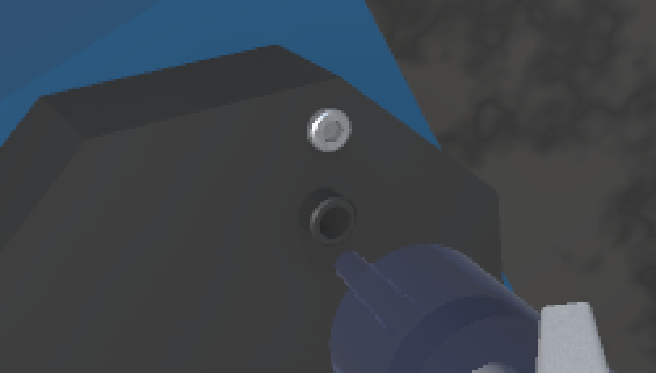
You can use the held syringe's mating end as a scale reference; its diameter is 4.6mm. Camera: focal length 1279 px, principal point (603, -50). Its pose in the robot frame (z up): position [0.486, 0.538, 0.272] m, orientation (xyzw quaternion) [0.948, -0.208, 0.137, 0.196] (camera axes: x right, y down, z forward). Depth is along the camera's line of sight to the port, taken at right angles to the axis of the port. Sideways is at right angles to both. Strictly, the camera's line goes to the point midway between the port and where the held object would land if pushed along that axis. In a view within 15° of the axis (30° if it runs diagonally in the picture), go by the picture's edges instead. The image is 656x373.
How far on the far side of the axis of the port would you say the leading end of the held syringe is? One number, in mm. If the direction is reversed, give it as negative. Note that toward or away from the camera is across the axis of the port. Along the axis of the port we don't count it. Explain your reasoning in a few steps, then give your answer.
Leading end at (347, 263), port at (335, 222)
Gap along the axis ≈ 14.3 mm
Pushed straight in, it lands at (302, 229)
Its miss has a component of 21.5 px nearer to the camera
Scale that way ≈ 5.86 px/mm
Offset = 21.5 / 5.86 = 3.7 mm
So: -3.7
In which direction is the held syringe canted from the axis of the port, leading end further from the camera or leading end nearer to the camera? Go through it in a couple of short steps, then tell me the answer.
Leading end at (347, 263)
30 mm back along its center line: (437, 351)
If it were straight, that would be at (464, 353)
The difference has a component of 22.2 px nearer to the camera
At about 6.66 px/mm, that's 22.2 / 6.66 = 3.3 mm
Its back end leans asin(3.3 / 30) = 6° that way, so its leading end points further from the camera
So: further
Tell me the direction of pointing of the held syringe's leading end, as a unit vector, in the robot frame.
[-0.24, -0.09, -0.97]
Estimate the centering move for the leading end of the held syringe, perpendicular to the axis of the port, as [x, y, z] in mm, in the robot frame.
[4.2, -2.4, -1.4]
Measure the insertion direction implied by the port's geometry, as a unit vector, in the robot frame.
[-0.32, 0.00, -0.95]
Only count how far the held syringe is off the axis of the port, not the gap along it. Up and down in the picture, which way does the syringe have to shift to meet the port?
Up
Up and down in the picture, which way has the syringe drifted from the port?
Down
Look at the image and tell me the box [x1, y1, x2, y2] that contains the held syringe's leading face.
[334, 250, 360, 277]
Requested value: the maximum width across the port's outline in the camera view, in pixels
35 px
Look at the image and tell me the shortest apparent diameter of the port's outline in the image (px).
28 px
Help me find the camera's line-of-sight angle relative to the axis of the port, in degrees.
33°
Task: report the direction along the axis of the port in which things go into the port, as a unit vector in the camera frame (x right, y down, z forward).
[-0.61, -0.15, 0.78]
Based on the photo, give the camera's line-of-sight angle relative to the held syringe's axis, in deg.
28°
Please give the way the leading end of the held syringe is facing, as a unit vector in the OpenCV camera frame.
[-0.51, -0.12, 0.85]
